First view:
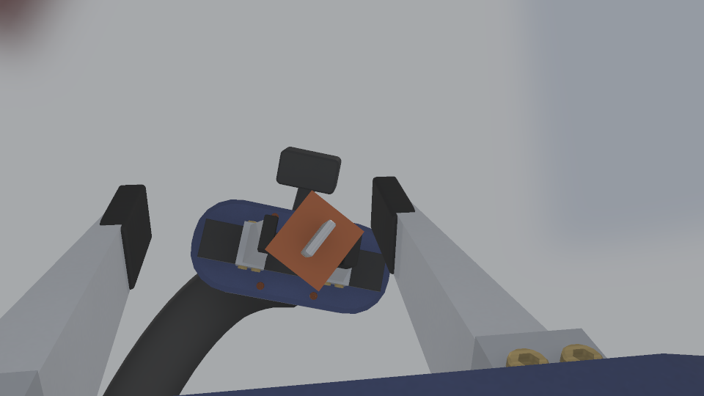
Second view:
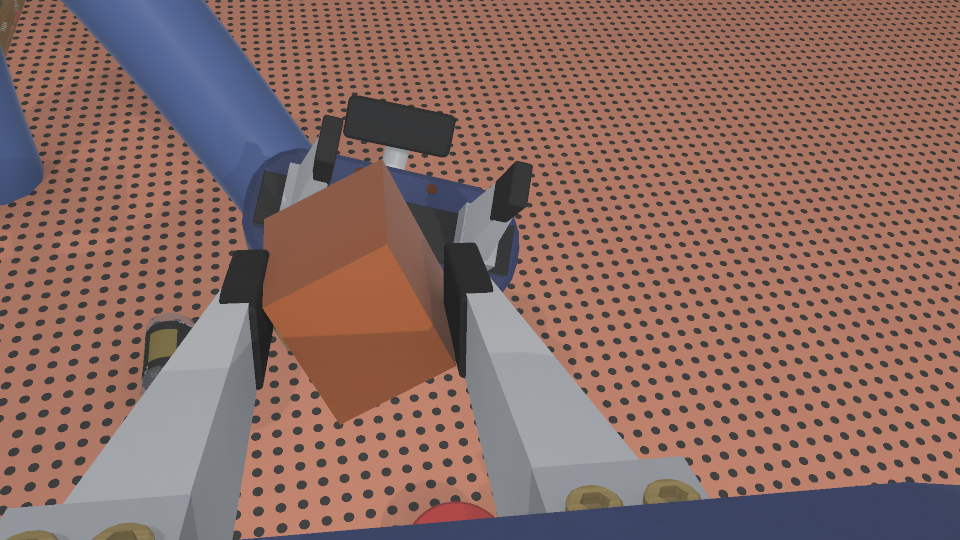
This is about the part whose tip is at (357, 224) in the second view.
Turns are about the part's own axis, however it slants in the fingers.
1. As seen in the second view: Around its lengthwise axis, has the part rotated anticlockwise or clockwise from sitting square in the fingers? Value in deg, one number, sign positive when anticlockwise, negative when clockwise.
27
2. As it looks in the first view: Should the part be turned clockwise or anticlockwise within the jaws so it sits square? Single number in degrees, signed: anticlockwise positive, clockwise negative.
27
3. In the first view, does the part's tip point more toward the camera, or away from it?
toward
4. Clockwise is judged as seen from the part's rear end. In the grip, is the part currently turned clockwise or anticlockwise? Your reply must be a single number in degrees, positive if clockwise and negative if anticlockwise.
-27
